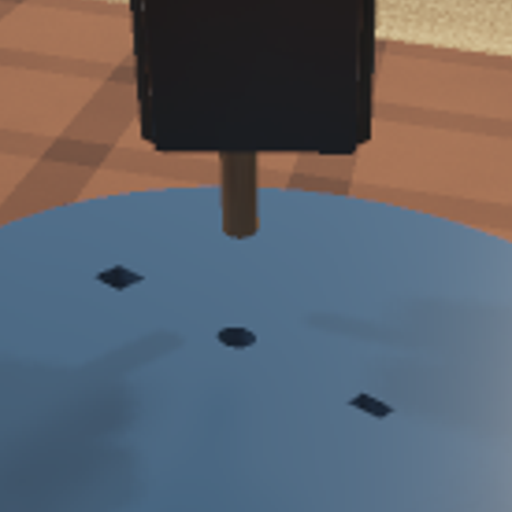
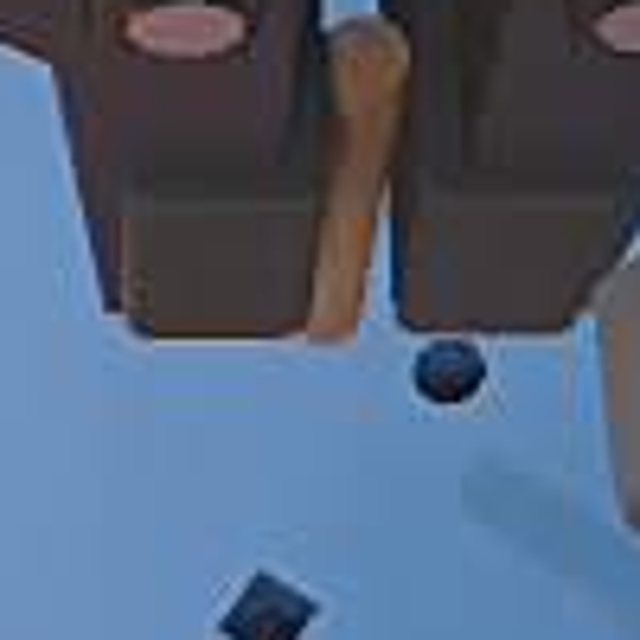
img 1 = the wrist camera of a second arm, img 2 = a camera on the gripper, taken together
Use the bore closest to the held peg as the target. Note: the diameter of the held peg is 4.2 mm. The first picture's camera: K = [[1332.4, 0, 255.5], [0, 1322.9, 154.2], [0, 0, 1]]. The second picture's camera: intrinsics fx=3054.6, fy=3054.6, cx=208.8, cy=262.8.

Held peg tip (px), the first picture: (240, 227)
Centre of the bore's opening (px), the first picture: (236, 337)
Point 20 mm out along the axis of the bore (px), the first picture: (252, 179)
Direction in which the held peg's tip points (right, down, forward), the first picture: [0.02, 0.81, 0.58]
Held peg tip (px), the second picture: (324, 311)
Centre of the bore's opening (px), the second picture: (448, 371)
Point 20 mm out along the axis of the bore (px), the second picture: (398, 221)
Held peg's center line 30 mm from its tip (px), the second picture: (359, 95)
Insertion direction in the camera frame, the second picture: [0.21, 0.45, 0.87]
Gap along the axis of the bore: 11.3 mm
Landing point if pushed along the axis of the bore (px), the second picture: (356, 391)
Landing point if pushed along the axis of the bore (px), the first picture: (232, 312)
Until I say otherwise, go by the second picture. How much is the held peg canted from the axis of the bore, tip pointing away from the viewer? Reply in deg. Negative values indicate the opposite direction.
9
